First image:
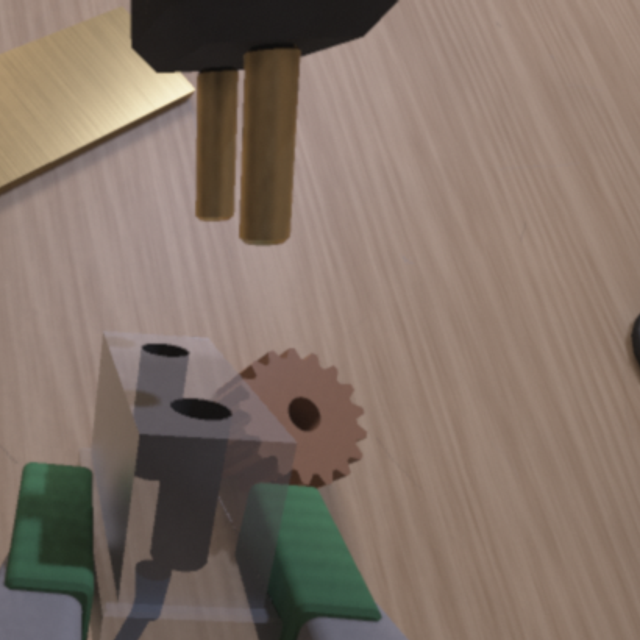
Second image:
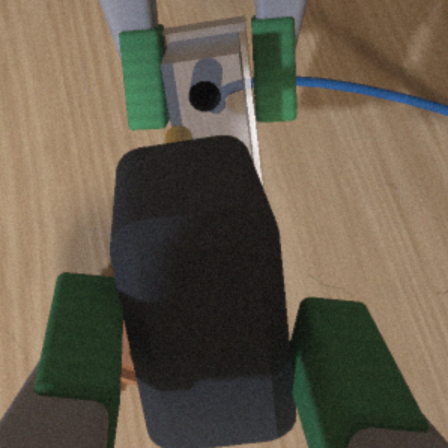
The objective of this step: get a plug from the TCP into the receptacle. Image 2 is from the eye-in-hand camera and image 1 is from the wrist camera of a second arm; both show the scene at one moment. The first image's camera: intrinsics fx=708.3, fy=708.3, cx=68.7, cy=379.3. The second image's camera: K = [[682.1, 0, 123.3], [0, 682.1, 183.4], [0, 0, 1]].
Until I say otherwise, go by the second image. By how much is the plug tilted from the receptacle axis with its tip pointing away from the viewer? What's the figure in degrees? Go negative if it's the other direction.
1
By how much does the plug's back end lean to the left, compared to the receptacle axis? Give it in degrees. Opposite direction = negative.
-7
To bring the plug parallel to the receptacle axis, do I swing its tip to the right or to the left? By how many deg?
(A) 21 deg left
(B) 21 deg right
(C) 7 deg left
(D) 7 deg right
D
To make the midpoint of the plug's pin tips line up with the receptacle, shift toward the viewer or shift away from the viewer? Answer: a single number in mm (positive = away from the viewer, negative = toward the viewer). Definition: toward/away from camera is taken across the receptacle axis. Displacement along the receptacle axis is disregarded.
-2
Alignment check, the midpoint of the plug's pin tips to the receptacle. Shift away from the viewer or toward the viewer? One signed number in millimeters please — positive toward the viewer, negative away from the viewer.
2
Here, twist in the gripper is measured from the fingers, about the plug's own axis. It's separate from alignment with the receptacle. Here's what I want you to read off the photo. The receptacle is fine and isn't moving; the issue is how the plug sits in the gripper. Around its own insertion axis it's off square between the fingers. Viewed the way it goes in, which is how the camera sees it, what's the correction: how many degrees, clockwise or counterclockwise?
16 degrees clockwise
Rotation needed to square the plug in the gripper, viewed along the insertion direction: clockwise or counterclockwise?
Clockwise
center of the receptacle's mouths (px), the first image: (181, 375)
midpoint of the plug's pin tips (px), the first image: (236, 229)
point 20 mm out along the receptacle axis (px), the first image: (208, 180)
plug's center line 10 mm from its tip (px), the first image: (239, 124)
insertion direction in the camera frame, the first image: [-0.08, 0.94, 0.32]
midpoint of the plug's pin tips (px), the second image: (186, 190)
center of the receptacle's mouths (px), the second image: (211, 146)
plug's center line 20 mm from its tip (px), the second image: (195, 252)
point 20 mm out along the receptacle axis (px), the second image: (207, 194)
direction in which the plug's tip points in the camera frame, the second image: [0.02, -0.41, 0.91]
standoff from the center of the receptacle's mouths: 15 mm
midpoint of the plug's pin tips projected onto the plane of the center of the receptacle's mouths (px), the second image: (192, 154)
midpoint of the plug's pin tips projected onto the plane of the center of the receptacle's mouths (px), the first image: (213, 374)
